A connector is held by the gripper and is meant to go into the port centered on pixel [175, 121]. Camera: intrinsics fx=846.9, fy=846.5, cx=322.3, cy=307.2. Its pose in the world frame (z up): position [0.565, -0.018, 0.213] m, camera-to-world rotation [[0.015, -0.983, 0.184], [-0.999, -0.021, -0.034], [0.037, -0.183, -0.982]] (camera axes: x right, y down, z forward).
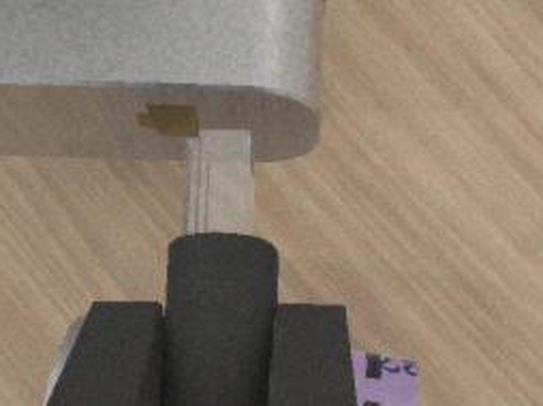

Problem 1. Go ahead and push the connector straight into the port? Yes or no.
No. Roll the connector 2° clockwise, as seen from its rear end. Shift the connector 7.9 mm left and 12.1 mm farther from the camera. Then push it straight in.
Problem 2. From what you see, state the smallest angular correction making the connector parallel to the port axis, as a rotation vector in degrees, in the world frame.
[0, 0, 0]
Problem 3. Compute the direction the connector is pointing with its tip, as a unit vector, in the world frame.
[1.00, 0.00, -0.01]
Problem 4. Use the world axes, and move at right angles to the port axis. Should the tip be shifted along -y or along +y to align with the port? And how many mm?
+y, 9.3 mm
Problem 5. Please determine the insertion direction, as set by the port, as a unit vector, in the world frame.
[1.00, 0.00, 0.00]
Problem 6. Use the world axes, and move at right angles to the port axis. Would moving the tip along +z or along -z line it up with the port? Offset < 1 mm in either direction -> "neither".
-z
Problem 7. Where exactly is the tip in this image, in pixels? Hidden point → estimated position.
(228, 144)
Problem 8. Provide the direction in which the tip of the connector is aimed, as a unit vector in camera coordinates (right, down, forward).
[0.01, -0.98, 0.19]
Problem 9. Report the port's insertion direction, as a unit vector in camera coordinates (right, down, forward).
[0.01, -0.98, 0.18]
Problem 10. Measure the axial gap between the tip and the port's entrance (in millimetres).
7.9 mm
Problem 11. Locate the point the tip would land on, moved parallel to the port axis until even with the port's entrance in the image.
(230, 92)
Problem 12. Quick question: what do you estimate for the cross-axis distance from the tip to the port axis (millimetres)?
14.4 mm
